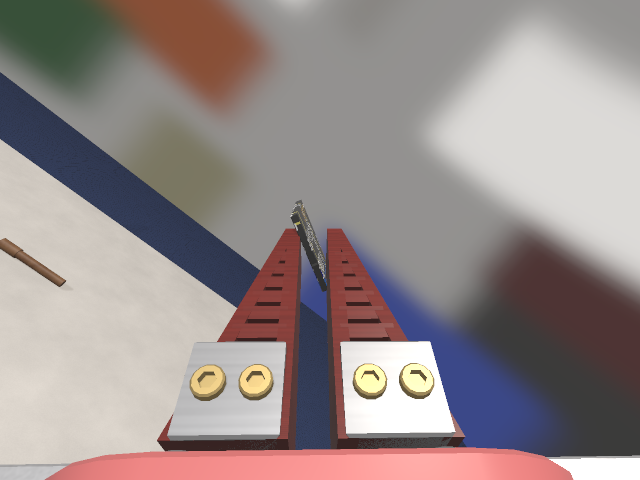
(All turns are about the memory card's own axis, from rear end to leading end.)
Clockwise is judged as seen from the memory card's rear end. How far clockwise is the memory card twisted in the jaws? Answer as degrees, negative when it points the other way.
-22.2

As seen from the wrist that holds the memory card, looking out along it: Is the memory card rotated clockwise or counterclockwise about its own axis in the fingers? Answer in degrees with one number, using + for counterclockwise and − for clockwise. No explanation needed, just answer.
22.2

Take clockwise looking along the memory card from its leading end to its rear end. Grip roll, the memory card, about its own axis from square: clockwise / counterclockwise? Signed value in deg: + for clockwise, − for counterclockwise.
22.2

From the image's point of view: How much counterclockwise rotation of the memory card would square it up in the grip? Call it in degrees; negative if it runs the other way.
-22.2
